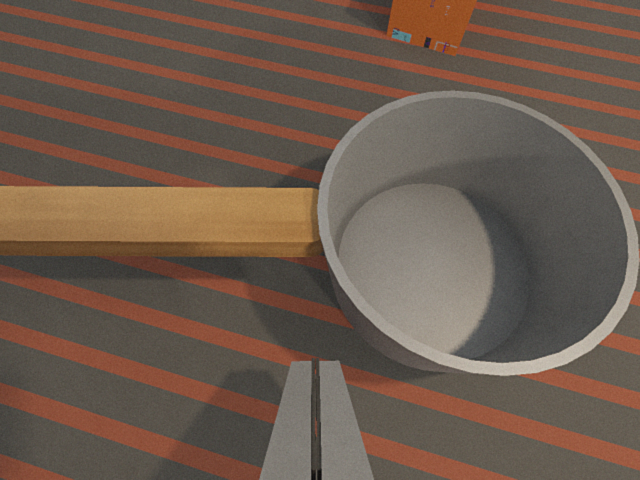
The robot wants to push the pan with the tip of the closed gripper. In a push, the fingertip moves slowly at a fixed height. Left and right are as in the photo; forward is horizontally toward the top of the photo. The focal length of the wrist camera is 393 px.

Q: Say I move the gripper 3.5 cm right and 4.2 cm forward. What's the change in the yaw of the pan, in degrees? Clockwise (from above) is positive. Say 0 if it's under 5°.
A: 0

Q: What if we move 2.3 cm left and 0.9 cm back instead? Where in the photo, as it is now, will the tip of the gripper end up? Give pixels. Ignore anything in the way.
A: [246, 403]

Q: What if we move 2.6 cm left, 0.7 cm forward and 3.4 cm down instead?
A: [253, 365]

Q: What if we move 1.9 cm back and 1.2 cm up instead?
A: [315, 439]

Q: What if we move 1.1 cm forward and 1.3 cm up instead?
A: [315, 334]

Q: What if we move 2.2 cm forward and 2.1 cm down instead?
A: [315, 324]
